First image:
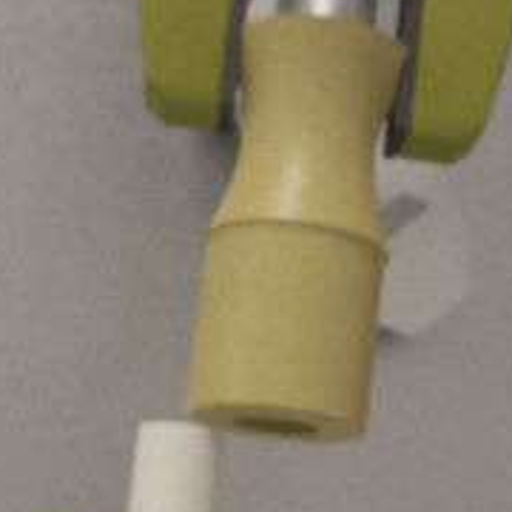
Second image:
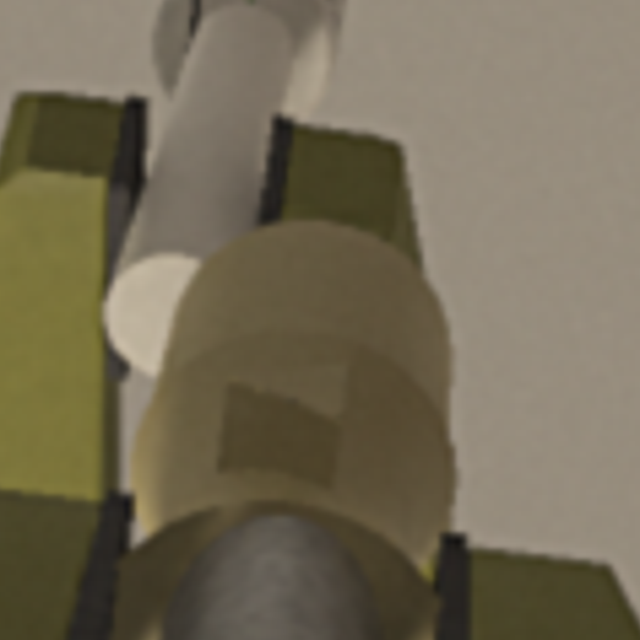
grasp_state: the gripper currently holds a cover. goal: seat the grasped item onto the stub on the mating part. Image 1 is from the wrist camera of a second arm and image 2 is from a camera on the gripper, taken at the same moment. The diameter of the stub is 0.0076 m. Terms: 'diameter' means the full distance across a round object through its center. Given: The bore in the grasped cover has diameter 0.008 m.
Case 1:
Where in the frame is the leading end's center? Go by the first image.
(275, 426)

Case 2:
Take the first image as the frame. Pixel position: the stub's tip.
(183, 431)

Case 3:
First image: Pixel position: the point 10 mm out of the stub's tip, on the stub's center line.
(197, 321)

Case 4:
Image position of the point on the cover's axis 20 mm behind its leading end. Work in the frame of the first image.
(301, 209)

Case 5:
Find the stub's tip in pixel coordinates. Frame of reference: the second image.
(172, 317)

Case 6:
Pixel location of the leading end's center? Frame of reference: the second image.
(310, 349)

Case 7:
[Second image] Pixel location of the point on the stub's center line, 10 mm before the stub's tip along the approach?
(153, 388)

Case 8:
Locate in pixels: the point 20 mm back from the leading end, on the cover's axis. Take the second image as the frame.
(289, 512)

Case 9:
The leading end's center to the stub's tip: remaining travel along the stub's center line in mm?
1 mm

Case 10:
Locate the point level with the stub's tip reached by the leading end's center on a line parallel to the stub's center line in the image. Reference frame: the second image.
(312, 339)

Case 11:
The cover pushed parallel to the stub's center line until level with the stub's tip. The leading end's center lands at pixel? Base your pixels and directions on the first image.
(273, 442)

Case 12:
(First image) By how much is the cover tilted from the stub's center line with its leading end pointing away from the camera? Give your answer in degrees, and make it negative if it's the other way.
1

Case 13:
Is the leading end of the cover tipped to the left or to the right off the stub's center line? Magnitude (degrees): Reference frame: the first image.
0°

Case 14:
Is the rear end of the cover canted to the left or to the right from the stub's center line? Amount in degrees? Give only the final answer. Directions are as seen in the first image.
0°

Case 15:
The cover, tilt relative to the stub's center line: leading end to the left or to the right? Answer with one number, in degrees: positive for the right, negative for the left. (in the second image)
0

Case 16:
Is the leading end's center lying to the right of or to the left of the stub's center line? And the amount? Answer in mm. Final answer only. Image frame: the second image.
right, 8 mm

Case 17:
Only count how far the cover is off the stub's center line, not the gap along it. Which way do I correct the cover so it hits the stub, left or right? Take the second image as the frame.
left
